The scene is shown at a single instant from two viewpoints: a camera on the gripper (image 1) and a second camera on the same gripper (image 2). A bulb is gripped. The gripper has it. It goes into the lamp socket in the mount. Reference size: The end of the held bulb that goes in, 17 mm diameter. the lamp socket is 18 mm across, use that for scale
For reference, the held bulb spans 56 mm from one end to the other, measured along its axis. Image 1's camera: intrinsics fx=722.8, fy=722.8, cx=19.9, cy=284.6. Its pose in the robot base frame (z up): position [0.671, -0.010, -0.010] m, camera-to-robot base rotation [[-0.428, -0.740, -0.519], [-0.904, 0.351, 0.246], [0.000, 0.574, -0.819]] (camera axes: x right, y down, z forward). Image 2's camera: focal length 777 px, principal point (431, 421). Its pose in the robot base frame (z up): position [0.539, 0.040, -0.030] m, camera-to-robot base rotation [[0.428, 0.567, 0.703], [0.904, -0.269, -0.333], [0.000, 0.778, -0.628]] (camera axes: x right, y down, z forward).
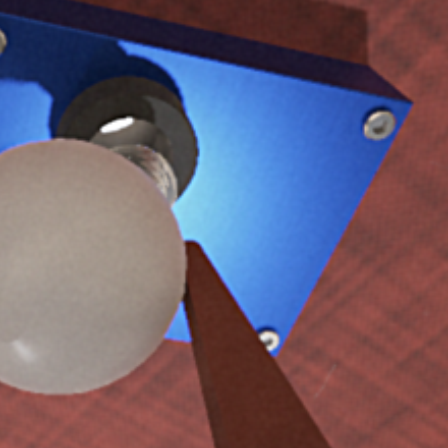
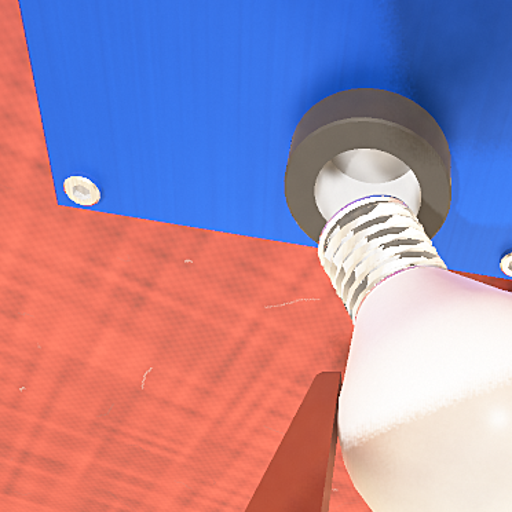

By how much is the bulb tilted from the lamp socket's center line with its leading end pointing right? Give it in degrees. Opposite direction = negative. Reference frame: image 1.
21

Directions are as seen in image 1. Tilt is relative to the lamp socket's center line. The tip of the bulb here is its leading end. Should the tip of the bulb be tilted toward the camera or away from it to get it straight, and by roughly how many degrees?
Toward the camera, 16°
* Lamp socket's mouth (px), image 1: (128, 162)
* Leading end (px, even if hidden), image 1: (134, 186)
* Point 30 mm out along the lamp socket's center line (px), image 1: (150, 241)
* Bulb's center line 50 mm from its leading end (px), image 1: (24, 302)
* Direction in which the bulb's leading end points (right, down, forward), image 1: [0.42, -0.41, 0.81]
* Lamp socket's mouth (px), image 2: (368, 196)
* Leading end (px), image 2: (365, 234)
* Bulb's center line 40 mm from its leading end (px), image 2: (475, 429)
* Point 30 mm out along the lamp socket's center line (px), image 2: (357, 320)
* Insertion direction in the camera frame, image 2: [0.00, -0.78, 0.63]
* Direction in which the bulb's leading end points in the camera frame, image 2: [-0.42, -0.78, 0.47]
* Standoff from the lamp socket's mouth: 10 mm
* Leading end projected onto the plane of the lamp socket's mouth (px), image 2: (368, 196)
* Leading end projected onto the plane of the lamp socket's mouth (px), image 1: (127, 162)

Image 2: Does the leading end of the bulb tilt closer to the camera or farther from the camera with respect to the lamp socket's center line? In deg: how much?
Closer, 4°

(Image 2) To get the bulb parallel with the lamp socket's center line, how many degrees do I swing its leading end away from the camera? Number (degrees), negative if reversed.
4
